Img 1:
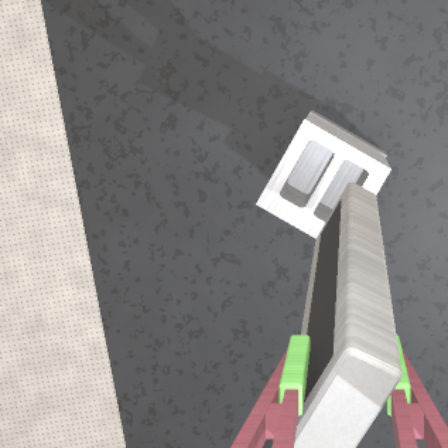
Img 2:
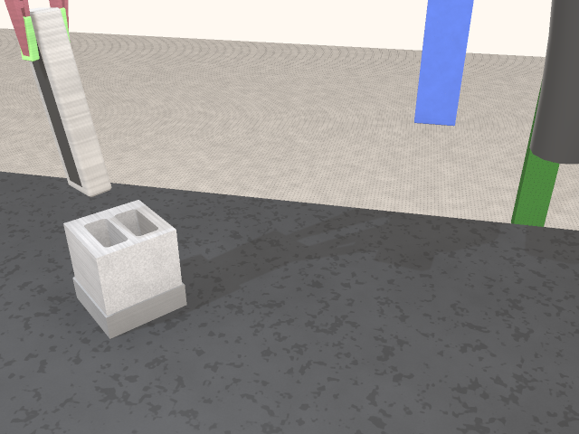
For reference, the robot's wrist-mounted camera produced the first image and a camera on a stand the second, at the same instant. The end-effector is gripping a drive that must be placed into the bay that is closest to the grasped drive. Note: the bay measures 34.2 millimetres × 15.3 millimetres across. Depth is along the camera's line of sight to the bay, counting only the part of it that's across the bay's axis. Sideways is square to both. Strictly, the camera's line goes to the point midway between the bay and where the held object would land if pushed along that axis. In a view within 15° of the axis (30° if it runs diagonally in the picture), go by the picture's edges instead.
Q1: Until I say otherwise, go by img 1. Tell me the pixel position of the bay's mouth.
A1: (341, 193)
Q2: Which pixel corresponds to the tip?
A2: (345, 218)
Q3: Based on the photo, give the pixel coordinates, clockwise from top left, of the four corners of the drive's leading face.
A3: (350, 182), (374, 195), (341, 252), (317, 240)
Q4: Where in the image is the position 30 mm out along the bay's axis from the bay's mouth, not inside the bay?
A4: (340, 210)
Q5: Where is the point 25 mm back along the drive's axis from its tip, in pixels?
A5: (345, 246)
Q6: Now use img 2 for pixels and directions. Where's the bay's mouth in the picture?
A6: (105, 232)
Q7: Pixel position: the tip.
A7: (90, 187)
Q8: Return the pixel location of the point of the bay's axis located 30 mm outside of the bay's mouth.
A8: (97, 188)
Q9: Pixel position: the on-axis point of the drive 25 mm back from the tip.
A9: (77, 147)
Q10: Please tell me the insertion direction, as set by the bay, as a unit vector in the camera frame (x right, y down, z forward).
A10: [0.00, 0.87, 0.49]
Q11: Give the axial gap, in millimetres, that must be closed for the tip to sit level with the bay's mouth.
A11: 31 mm
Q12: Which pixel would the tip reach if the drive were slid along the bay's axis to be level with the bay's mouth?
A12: (98, 233)
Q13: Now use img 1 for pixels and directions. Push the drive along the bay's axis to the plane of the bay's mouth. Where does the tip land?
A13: (345, 199)
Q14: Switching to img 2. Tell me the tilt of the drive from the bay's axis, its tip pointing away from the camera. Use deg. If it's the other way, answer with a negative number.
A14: -6
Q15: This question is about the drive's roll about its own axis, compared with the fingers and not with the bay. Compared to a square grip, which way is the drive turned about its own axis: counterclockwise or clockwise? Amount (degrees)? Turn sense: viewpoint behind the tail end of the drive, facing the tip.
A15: 28° clockwise
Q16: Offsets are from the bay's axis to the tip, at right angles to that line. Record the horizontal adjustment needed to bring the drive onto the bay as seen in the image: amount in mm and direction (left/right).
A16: 4 mm right
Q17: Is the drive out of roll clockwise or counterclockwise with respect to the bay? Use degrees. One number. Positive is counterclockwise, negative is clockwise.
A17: 2
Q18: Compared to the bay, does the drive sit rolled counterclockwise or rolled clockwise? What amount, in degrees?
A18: 2° counterclockwise
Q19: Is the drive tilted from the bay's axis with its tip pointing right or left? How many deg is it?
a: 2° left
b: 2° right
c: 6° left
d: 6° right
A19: d
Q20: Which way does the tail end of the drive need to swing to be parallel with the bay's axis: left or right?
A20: right
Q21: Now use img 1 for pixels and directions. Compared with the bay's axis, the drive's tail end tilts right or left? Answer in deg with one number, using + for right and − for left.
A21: -1
